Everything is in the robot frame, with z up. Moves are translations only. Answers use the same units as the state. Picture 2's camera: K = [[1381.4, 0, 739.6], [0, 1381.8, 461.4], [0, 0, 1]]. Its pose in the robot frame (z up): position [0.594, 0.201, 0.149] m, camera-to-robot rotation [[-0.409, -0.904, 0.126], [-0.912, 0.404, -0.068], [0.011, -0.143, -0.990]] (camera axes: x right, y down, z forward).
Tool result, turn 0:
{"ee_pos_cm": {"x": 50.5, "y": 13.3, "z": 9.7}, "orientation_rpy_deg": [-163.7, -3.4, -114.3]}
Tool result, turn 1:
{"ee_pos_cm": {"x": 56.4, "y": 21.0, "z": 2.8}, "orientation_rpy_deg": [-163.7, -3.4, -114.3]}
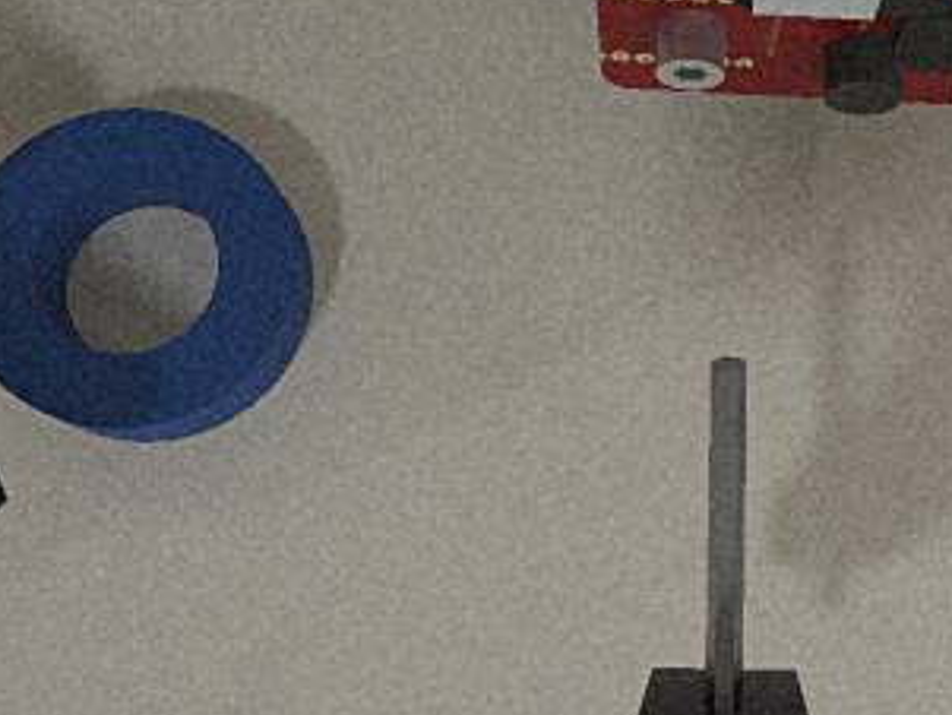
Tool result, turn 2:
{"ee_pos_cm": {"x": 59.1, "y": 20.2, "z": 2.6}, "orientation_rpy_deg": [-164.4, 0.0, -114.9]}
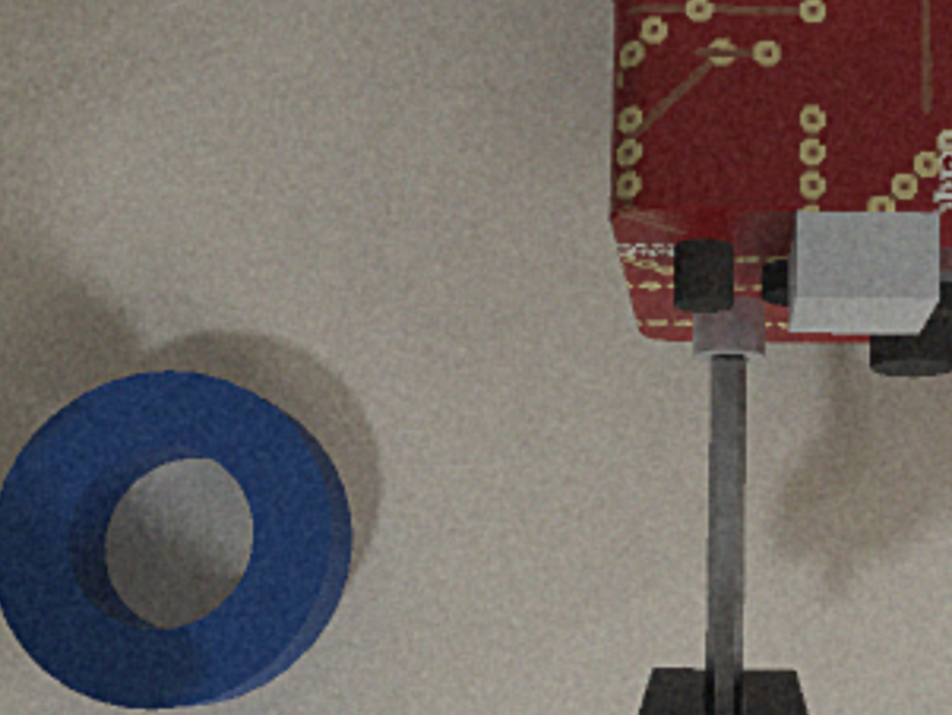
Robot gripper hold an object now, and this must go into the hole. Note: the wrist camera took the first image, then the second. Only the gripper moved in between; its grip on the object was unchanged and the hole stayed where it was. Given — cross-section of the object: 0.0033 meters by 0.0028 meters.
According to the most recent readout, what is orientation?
[-164.4, 0.0, -114.9]
